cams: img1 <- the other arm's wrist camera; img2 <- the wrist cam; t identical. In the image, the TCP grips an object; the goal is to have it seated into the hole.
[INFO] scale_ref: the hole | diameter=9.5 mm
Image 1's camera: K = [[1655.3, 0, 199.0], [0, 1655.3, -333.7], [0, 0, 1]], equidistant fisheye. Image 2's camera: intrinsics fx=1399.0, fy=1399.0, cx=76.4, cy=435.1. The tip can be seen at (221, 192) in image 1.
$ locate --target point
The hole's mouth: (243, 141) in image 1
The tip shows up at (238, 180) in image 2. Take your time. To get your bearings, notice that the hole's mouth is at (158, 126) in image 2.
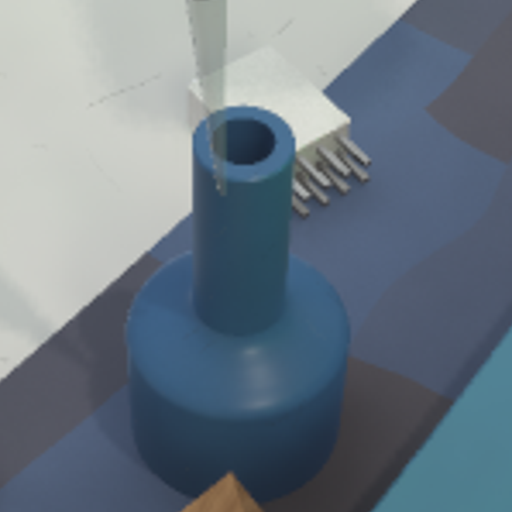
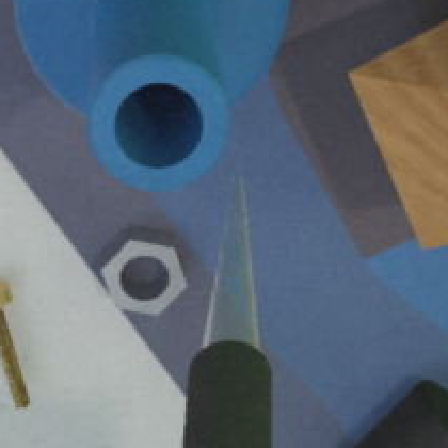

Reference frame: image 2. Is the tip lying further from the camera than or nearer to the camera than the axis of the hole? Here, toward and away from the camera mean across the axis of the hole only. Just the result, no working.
Further
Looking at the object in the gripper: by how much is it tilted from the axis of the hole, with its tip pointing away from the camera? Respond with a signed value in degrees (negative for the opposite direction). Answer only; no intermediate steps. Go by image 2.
-2
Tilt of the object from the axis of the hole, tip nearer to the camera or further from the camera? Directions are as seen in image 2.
Nearer
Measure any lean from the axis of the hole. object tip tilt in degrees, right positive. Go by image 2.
5
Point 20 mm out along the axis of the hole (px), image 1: (246, 45)
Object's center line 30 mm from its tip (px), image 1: (208, 35)
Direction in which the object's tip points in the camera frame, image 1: [0.07, 0.88, 0.47]
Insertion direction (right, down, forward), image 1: [0.00, 0.85, 0.53]
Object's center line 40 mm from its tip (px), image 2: (229, 379)
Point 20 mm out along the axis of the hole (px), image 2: (162, 200)
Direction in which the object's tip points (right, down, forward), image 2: [0.11, -0.57, 0.81]
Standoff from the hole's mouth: 0 mm
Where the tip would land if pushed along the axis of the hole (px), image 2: (238, 179)
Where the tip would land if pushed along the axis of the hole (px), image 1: (221, 193)
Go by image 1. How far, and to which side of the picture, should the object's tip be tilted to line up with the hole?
4° to the left
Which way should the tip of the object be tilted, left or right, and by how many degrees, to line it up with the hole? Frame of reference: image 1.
Left, 4 degrees
